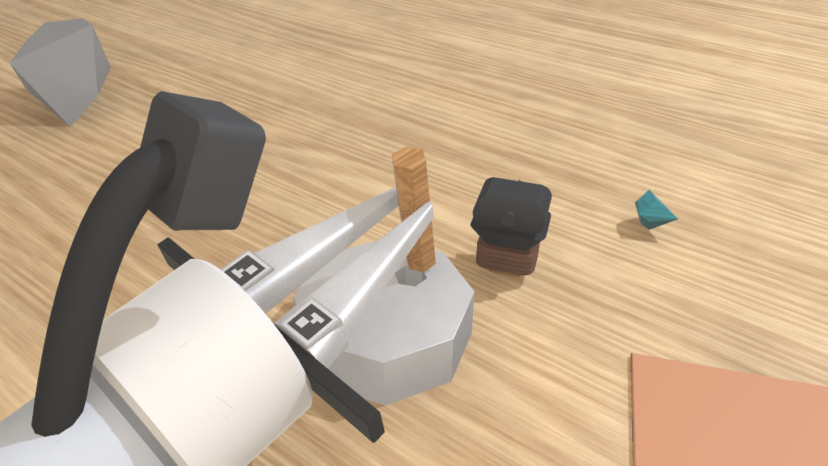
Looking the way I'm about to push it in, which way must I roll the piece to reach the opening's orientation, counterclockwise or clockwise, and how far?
Counterclockwise, 6.5°.
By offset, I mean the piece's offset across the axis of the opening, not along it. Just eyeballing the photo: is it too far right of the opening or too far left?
It's too far right.
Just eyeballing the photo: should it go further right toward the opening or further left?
It should go further left.
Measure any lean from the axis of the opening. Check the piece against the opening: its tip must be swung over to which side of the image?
Left
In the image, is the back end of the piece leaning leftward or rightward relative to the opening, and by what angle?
Leftward, 4.8°
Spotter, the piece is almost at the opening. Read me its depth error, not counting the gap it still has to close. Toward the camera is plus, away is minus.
-8 mm
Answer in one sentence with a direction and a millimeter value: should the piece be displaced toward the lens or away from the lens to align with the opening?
It should be displaced 8 mm toward the lens.
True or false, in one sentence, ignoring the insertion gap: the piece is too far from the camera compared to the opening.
True, it is too far from the camera.
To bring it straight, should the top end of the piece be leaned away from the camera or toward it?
Lean it 8.5 degrees away from the camera.
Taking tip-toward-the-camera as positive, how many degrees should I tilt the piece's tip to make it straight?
8.5 degrees
